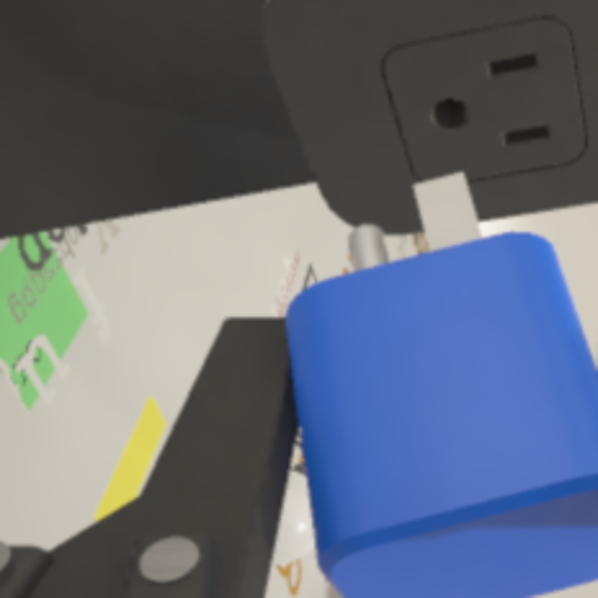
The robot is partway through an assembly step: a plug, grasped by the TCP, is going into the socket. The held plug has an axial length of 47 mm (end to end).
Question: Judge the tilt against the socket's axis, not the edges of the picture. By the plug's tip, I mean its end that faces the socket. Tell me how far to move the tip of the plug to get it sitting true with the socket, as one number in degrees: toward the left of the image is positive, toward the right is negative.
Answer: -13°

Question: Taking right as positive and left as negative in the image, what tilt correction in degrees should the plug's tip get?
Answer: 13°

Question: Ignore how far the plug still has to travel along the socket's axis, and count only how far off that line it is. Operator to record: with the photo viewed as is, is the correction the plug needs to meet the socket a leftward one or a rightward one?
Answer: Rightward

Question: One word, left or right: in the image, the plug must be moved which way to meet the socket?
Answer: right

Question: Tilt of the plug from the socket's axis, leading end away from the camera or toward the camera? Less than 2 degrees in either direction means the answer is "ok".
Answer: Toward

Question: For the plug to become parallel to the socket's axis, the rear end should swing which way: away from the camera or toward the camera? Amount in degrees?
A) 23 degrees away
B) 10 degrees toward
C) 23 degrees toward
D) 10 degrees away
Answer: B

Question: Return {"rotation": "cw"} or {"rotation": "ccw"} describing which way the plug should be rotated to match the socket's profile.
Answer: {"rotation": "ccw"}

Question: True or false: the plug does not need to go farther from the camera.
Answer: False

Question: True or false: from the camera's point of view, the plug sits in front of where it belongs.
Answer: True

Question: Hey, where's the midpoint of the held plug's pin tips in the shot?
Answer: (408, 223)

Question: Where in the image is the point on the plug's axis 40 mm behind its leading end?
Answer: (476, 504)

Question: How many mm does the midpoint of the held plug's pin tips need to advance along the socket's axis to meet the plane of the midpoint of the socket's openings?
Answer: 31.4 mm

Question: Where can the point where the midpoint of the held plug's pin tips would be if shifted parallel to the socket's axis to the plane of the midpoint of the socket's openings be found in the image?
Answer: (417, 95)

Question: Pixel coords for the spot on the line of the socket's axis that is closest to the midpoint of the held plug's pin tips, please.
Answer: (491, 236)
